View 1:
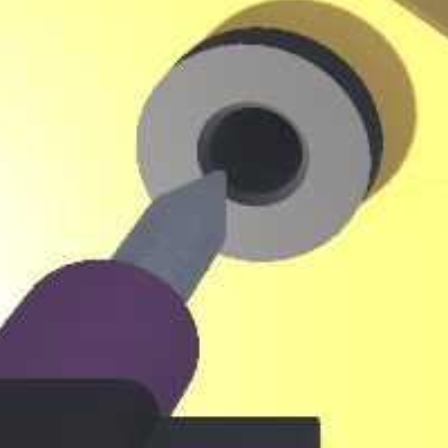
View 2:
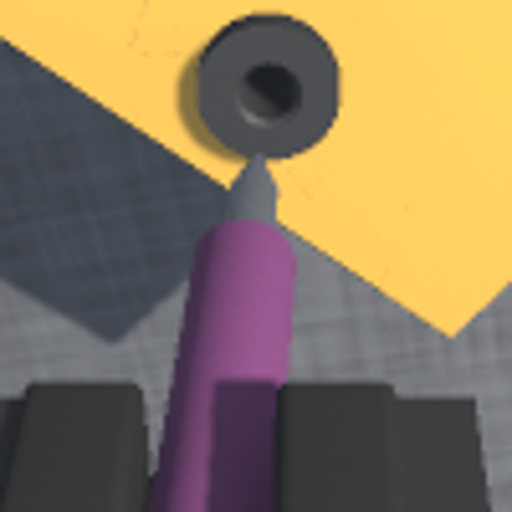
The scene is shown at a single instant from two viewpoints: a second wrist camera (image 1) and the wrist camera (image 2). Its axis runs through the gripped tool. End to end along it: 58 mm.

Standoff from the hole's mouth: 7.9 mm

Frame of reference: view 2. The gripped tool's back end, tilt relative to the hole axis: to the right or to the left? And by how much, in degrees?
2° left
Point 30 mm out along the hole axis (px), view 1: (48, 421)
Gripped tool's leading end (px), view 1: (220, 175)
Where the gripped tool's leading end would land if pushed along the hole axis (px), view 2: (260, 116)

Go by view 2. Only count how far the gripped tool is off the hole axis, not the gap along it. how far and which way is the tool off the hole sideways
0.7 mm left
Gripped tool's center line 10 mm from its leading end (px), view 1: (163, 258)
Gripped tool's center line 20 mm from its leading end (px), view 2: (243, 274)

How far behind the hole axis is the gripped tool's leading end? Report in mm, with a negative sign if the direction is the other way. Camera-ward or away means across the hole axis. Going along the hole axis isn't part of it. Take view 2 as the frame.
+2.2

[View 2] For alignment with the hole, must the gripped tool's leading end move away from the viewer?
No
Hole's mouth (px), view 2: (268, 95)
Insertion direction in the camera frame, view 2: [0.00, -0.68, 0.73]

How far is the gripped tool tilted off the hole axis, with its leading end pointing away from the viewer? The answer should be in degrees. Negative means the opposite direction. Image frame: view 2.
0

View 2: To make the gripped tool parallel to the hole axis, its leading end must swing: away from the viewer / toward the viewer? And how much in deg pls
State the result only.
0°
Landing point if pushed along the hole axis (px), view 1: (263, 120)
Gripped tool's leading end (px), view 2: (258, 156)
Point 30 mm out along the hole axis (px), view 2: (260, 268)
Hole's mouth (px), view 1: (252, 154)
